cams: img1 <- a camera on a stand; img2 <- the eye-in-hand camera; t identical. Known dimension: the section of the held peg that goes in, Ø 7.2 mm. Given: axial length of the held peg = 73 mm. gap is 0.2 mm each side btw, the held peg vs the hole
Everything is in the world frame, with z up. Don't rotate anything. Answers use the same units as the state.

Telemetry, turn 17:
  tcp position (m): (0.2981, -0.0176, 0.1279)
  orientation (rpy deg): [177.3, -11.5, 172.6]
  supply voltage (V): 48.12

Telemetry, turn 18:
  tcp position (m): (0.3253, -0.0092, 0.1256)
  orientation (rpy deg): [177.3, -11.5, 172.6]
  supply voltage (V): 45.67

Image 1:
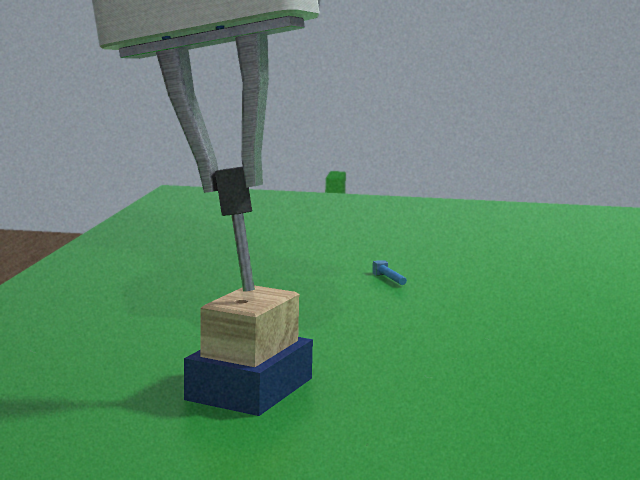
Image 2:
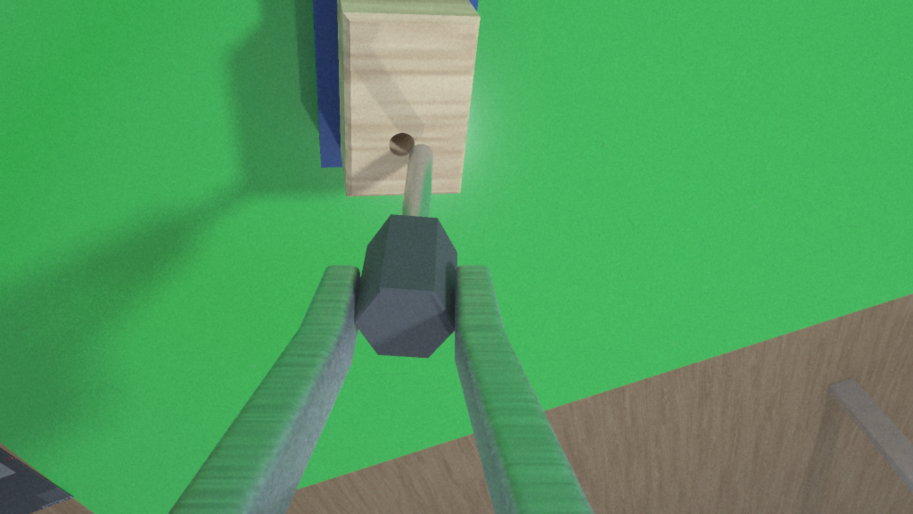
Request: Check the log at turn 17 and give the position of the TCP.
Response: (0.2981, -0.0176, 0.1279)
